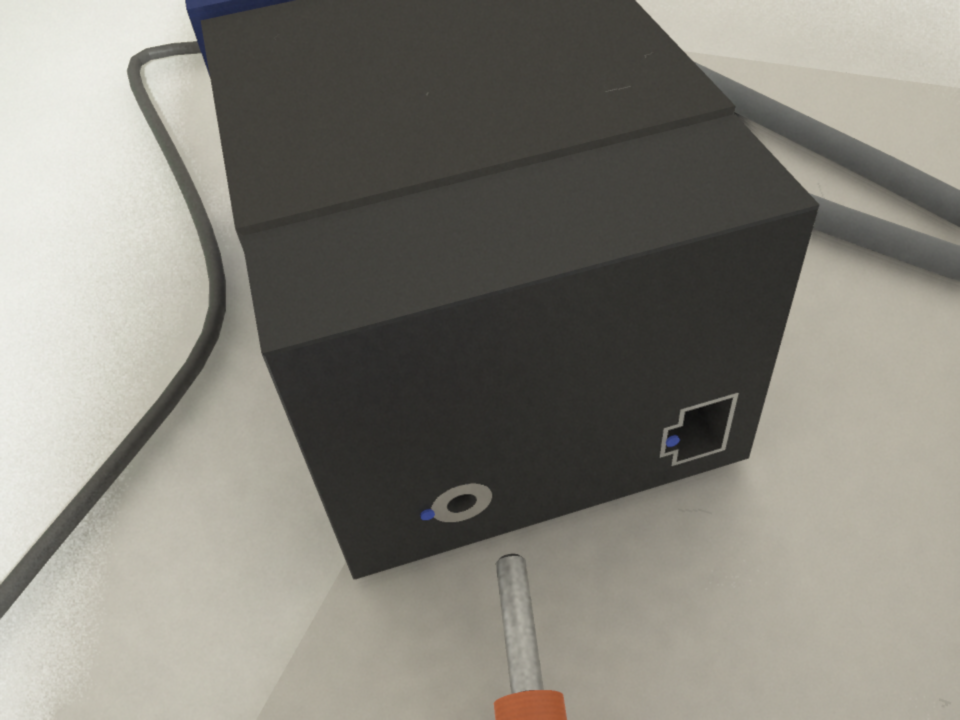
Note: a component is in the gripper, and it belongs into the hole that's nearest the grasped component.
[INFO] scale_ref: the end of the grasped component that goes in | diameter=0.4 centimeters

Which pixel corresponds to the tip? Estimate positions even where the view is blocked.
[510, 557]
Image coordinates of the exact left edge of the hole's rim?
[446, 508]
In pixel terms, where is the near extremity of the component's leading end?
[508, 553]
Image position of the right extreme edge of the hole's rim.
[476, 497]
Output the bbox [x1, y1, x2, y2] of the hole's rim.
[446, 493, 476, 512]
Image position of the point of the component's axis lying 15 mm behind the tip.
[525, 674]
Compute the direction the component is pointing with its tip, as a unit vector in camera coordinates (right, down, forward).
[-0.10, -0.81, 0.57]
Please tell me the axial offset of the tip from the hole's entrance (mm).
10 mm
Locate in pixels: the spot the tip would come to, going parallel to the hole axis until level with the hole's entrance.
[487, 496]
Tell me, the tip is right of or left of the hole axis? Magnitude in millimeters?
Right, 4 mm
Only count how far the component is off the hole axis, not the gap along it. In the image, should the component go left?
Yes
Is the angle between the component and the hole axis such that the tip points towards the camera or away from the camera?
Towards
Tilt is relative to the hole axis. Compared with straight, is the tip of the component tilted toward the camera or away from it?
The tip is tilted 6° toward the camera.
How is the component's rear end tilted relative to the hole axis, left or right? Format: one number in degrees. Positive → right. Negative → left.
-12
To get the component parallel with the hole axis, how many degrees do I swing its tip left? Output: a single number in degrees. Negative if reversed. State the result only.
12
